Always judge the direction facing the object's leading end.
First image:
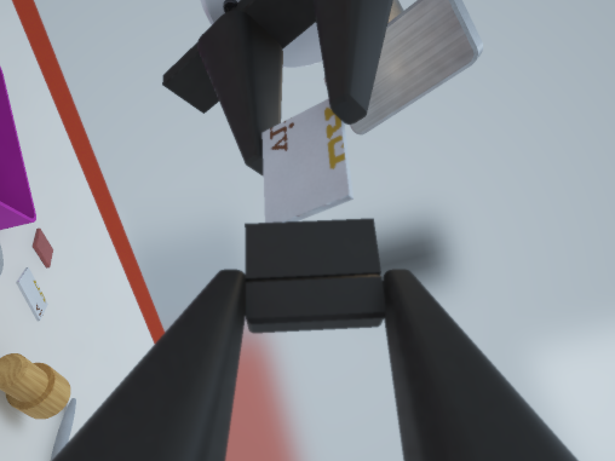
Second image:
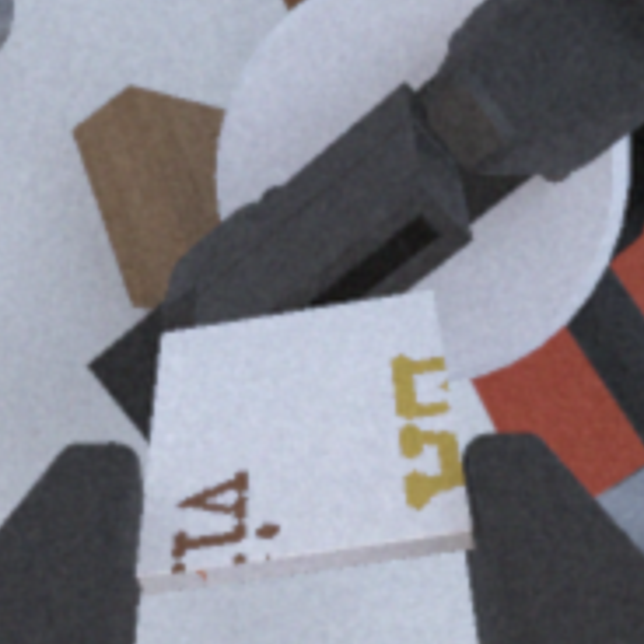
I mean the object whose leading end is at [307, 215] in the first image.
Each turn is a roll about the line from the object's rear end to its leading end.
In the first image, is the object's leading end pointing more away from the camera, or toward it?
toward
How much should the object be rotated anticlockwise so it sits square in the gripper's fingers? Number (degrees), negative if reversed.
9.0
